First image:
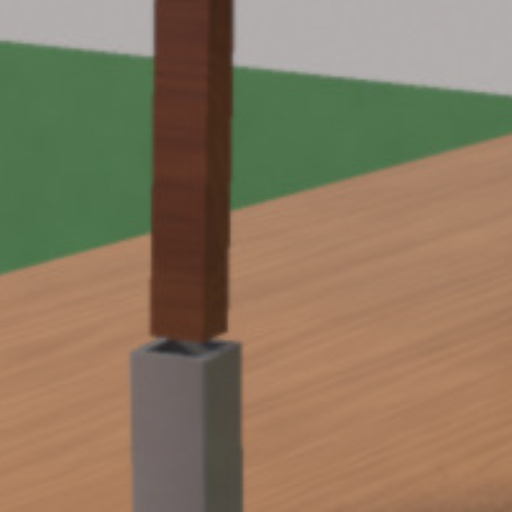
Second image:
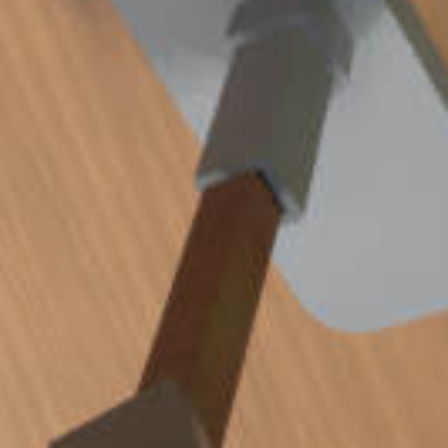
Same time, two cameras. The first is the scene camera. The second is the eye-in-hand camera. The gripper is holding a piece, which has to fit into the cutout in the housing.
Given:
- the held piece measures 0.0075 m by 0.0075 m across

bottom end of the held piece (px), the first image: (189, 334)
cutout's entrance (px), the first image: (186, 347)
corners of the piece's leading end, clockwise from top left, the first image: (149, 336), (175, 325), (228, 332), (202, 342)
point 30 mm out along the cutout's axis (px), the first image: (183, 115)
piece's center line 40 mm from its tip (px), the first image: (194, 22)
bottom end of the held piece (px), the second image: (242, 200)
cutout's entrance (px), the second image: (247, 199)
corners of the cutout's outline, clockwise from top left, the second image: (207, 185), (260, 167), (288, 213), (235, 230)
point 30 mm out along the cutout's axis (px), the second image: (209, 341)
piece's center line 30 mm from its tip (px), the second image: (202, 336)
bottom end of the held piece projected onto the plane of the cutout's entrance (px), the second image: (244, 194)
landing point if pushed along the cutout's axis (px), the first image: (189, 345)
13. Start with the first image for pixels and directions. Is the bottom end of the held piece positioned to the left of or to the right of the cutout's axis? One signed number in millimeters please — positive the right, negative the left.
0
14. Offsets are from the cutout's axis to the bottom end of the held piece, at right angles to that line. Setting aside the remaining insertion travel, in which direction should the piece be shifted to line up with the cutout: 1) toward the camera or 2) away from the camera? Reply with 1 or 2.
1
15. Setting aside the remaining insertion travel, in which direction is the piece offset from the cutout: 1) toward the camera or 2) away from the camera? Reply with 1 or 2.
2
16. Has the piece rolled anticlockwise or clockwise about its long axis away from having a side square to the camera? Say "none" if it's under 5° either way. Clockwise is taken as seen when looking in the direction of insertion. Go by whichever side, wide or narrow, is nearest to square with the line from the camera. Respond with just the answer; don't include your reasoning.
clockwise
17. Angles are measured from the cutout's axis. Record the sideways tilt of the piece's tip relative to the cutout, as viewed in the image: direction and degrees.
Left, 2°
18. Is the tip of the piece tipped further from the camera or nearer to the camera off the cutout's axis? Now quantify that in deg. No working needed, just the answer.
nearer, 1°
